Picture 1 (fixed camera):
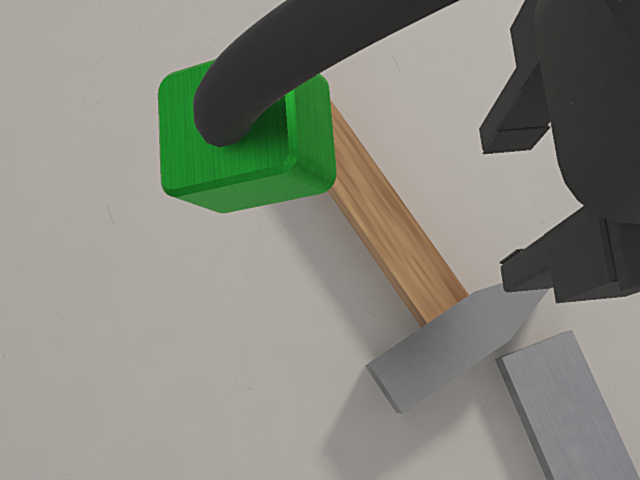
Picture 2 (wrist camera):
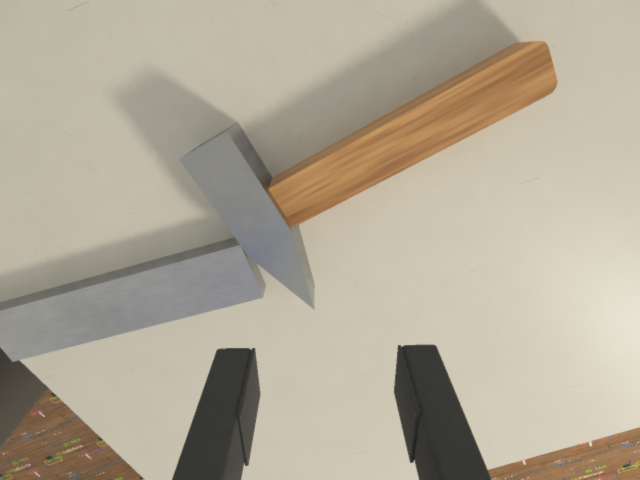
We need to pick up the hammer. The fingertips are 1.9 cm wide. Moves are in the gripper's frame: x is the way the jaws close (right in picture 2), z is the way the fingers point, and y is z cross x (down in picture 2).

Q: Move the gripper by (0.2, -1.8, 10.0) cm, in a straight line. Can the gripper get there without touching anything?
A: Yes

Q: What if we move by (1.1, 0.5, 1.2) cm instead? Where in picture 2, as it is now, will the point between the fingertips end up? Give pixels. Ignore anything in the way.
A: (357, 355)

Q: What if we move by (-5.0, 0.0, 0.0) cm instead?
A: (161, 373)

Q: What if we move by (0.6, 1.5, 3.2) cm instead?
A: (339, 337)

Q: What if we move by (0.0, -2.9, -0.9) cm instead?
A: (326, 311)
